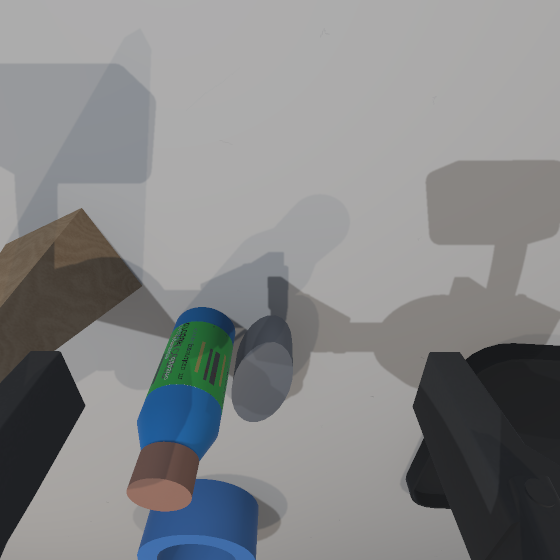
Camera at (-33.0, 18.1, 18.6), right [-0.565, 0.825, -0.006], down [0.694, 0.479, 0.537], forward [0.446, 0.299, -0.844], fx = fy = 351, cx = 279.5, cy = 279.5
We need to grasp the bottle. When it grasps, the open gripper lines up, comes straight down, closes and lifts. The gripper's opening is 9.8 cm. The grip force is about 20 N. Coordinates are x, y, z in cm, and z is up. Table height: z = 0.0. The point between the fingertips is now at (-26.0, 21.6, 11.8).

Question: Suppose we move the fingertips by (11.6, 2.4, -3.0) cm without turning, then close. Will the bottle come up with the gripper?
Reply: No

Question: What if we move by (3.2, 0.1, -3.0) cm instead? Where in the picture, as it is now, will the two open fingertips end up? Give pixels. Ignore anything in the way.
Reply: (88, 369) and (335, 369)

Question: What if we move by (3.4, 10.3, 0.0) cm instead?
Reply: (297, 524) and (534, 525)

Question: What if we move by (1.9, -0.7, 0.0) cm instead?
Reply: (30, 407) and (354, 408)

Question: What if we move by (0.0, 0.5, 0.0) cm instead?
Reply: (91, 387) and (432, 388)
